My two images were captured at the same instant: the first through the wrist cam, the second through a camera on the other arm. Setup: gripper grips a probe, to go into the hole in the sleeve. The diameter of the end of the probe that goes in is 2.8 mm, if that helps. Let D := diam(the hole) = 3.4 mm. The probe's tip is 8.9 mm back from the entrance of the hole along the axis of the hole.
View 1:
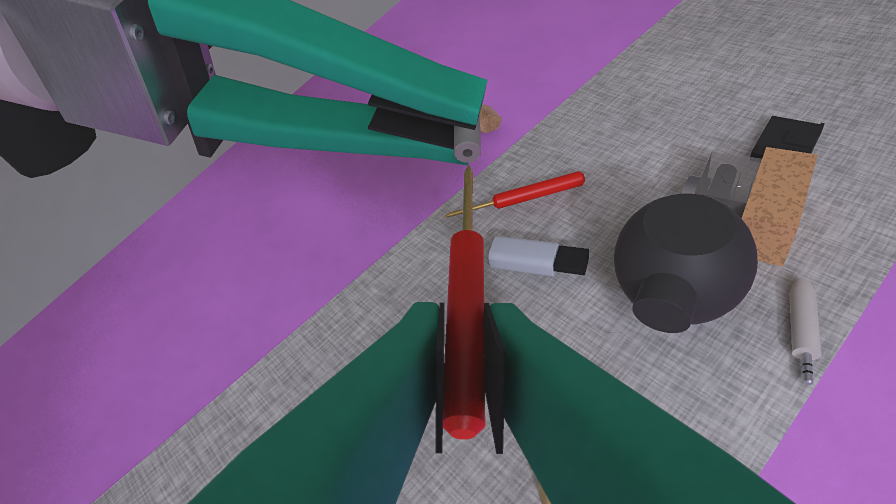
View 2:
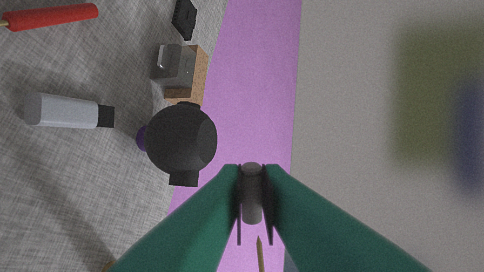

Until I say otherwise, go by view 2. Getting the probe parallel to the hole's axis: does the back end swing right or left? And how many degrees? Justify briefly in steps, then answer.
Leading end at (258, 235)
10 mm back along its center line: (260, 253)
If it were straight, that would be at (258, 253)
The difference has a component of 1.7 px right
At about 2.1 px/mm, that's 1.7 / 2.1 = 0.8 mm
Its back end leans asin(0.8 / 10) = 5° that way, so its leading end points left
Answer: left, 5°
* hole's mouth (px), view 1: (467, 153)
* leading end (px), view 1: (468, 165)
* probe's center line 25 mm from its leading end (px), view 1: (467, 218)
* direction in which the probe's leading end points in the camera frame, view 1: [0.04, -0.74, 0.68]
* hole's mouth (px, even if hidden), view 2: (251, 219)
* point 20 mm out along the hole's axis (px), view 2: (252, 255)
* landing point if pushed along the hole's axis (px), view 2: (258, 219)
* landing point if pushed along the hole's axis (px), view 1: (468, 146)
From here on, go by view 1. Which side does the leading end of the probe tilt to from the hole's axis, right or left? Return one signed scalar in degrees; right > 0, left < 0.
2
